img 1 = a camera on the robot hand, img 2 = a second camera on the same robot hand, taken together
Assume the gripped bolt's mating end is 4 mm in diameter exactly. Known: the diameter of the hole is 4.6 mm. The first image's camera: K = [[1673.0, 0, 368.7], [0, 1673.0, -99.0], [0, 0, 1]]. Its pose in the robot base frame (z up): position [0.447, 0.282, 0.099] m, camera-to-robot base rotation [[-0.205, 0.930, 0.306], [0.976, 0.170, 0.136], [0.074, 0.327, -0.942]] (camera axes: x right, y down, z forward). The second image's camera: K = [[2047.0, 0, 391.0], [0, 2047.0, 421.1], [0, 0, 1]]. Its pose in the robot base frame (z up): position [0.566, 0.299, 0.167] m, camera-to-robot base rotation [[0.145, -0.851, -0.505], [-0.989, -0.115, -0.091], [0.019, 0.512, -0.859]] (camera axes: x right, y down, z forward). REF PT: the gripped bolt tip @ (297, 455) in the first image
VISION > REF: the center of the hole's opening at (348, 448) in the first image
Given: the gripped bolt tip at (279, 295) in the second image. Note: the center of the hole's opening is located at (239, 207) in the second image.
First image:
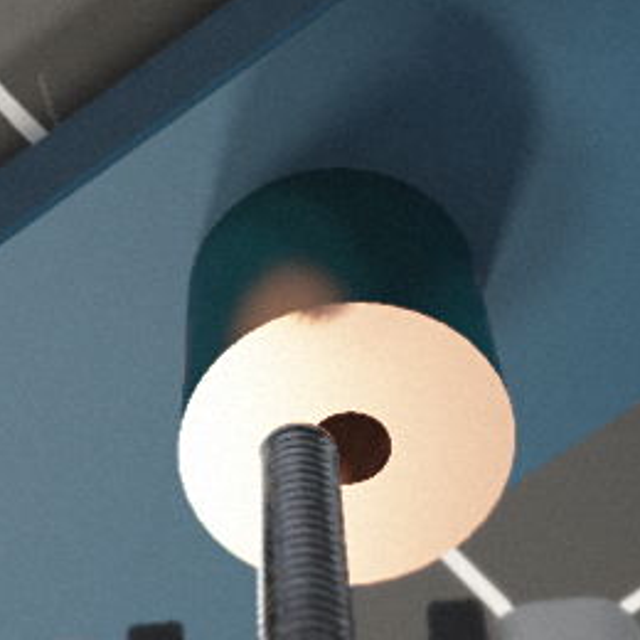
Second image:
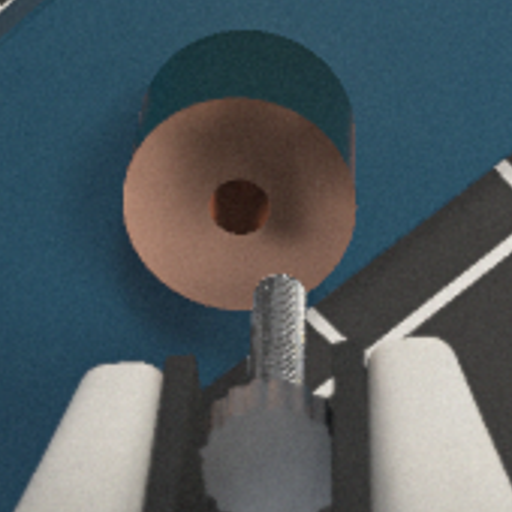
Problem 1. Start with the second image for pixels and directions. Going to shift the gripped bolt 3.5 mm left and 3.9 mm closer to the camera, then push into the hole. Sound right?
Not yet. Swing the gripped bolt's tail end 3° closer to the camera, pivoting on its tip. Then make that move, and guide it straight in.
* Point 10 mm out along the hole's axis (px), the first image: (361, 584)
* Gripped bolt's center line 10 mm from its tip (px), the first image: (305, 597)
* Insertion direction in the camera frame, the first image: [-0.07, -0.33, 0.94]
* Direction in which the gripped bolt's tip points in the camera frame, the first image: [-0.07, -0.28, 0.96]
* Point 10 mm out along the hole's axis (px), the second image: (233, 266)
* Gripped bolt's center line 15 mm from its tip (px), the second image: (274, 405)
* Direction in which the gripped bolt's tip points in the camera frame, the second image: [-0.02, -0.55, 0.83]
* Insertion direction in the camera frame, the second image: [-0.02, -0.51, 0.86]
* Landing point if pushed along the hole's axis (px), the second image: (282, 258)
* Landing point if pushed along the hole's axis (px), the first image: (293, 378)

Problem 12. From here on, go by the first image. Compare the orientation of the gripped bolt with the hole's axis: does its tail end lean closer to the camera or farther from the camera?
Closer

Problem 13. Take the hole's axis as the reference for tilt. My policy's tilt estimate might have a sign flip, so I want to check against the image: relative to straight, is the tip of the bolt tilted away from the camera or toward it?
The tip is tilted away from the camera.

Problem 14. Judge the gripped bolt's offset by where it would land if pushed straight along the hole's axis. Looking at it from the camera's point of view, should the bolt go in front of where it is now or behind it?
behind
